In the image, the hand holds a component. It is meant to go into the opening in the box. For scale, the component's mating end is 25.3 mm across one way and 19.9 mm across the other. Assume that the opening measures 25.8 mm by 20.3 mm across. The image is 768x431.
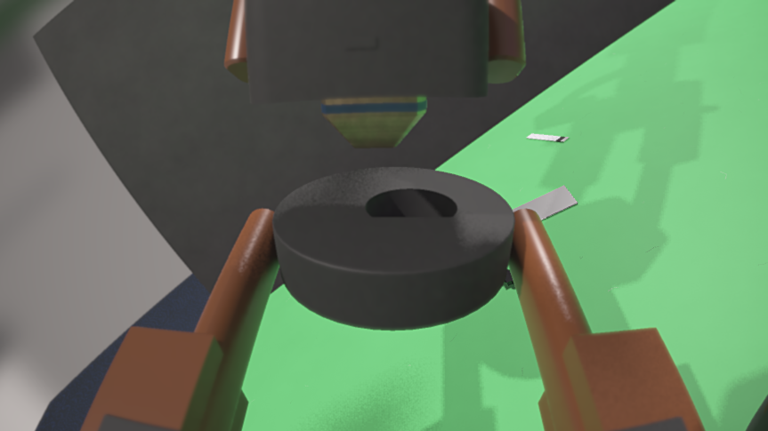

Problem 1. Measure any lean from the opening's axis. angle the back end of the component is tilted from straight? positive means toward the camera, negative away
-3.3°
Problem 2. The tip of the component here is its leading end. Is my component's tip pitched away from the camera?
No.
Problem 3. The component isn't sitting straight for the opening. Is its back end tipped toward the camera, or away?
Away
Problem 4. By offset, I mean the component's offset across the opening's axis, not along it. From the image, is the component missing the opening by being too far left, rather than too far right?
Yes
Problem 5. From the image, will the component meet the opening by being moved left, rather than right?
No
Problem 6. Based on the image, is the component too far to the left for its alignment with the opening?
Yes
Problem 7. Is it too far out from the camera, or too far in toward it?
Too far in toward the camera, 4.9 mm.
